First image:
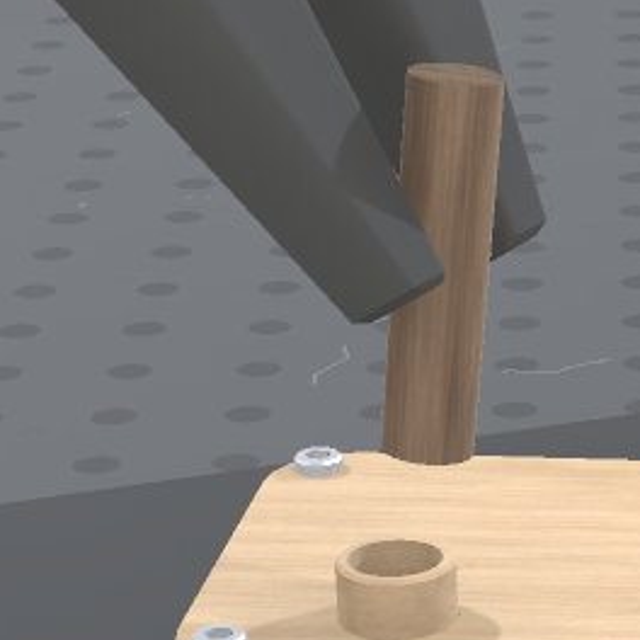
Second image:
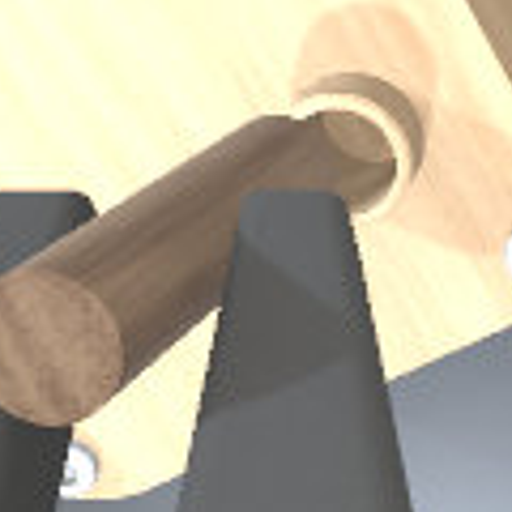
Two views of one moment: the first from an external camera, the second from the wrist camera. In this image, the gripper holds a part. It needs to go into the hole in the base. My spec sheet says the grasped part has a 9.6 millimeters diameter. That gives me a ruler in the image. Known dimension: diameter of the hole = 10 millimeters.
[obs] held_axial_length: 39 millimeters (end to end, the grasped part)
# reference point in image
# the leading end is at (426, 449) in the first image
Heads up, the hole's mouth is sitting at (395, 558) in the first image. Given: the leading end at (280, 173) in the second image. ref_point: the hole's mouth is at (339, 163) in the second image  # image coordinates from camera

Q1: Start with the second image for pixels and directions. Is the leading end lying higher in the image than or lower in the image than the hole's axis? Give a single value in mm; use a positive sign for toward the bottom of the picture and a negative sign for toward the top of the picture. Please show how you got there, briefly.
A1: Leading end at (280, 173), hole at (339, 163)
Gap along the axis ≈ 12.1 mm
Pushed straight in, it lands at (315, 126)
Its miss has a component of 36.8 px toward the top of the picture
Scale that way ≈ 10.98 px/mm
Offset = 36.8 / 10.98 = 3.4 mm
=> -3.4
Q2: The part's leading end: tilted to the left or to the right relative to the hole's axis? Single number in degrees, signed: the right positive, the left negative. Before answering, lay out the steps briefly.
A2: Leading end at (280, 173)
30 mm back along its center line: (112, 297)
If it were straight, that would be at (161, 331)
The difference has a component of 46.7 px to the left
At about 15.69 px/mm, that's 46.7 / 15.69 = 3.0 mm
Its back end leans asin(3.0 / 30) = 6° that way, so its leading end points to the right
=> 6
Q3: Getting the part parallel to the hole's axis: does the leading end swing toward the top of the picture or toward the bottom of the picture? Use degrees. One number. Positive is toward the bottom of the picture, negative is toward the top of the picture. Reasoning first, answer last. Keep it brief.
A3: Leading end at (280, 173)
30 mm back along its center line: (112, 297)
If it were straight, that would be at (161, 331)
The difference has a component of 31.6 px toward the top of the picture
At about 14.63 px/mm, that's 31.6 / 14.63 = 2.2 mm
Its back end leans asin(2.2 / 30) = 4° that way, so its leading end points toward the bottom of the picture
=> -4
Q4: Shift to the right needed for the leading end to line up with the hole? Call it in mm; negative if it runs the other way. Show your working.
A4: Leading end at (280, 173), hole at (339, 163)
Gap along the axis ≈ 12.1 mm
Pushed straight in, it lands at (315, 126)
Its miss has a component of 21.6 px to the left
Scale that way ≈ 11.48 px/mm
Offset = 21.6 / 11.48 = 1.9 mm
=> 1.9
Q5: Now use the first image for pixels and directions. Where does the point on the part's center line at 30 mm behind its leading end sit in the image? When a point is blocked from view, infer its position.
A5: (449, 163)
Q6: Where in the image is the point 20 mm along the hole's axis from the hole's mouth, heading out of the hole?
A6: (385, 376)
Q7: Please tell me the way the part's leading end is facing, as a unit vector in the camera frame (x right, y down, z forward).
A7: [-0.12, 0.92, 0.38]
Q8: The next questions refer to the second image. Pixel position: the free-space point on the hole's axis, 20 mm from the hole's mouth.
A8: (281, 249)
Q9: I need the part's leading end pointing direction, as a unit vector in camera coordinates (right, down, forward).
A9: [0.13, -0.24, 0.96]
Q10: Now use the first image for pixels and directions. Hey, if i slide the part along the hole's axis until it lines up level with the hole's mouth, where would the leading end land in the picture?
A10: (432, 558)
